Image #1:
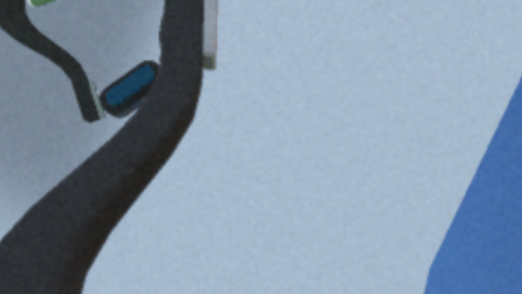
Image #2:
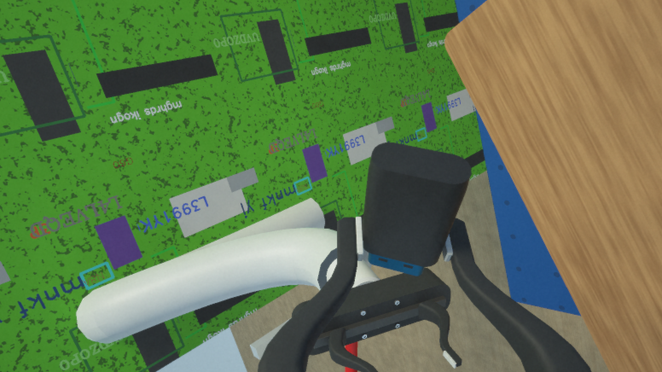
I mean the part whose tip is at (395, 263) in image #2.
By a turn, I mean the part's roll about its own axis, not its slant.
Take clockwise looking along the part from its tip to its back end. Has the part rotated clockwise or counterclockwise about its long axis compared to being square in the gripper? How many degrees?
Counterclockwise, 17°
